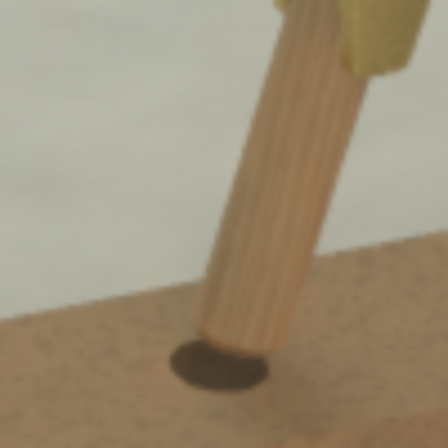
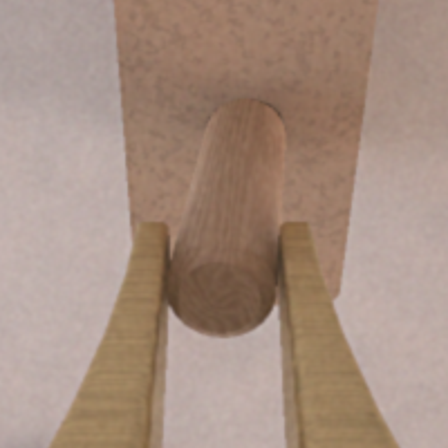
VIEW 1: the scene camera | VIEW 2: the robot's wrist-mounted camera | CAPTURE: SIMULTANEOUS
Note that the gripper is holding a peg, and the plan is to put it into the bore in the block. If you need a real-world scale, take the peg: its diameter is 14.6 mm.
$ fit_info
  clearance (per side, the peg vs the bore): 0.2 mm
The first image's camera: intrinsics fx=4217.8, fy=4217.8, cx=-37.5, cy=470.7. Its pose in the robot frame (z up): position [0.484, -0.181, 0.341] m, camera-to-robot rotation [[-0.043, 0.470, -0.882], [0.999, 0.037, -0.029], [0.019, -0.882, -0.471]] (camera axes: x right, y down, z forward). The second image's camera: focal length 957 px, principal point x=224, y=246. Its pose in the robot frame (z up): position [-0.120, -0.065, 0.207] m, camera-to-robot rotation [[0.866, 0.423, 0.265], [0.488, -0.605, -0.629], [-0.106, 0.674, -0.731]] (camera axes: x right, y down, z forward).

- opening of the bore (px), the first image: x=218, y=365
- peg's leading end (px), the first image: x=233, y=343
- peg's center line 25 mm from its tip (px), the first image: x=282, y=189
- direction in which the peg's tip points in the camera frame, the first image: [-0.26, 0.89, 0.37]
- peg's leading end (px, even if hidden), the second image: x=246, y=133
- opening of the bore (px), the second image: x=245, y=131
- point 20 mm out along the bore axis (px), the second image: x=247, y=200
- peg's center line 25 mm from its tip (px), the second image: x=237, y=188
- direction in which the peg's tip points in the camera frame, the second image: [0.08, -0.46, 0.88]
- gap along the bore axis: 3.4 mm
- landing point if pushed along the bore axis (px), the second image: x=245, y=122
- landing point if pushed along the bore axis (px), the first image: x=231, y=362
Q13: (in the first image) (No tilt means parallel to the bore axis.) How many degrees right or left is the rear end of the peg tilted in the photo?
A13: 10° right.
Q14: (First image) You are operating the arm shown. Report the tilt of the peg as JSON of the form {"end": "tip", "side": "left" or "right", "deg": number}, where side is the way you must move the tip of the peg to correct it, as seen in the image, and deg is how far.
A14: {"end": "tip", "side": "right", "deg": 10}
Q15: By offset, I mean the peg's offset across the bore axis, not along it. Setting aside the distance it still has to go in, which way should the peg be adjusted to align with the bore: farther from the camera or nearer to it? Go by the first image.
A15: Nearer
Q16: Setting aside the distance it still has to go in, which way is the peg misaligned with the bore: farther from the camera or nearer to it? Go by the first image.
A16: Farther
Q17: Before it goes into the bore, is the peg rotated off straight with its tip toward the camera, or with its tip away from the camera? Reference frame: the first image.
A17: It's rotated with its tip toward the camera.
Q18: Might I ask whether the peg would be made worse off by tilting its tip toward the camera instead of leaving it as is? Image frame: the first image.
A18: Yes
